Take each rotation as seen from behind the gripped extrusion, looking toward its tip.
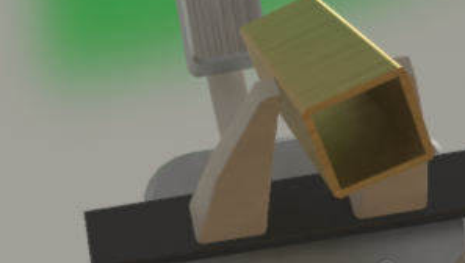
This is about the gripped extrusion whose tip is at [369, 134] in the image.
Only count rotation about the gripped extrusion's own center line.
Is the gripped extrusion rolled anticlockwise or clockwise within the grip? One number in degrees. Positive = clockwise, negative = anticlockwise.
+16
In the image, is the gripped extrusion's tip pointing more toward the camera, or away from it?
toward
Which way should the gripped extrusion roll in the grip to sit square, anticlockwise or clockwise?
anticlockwise
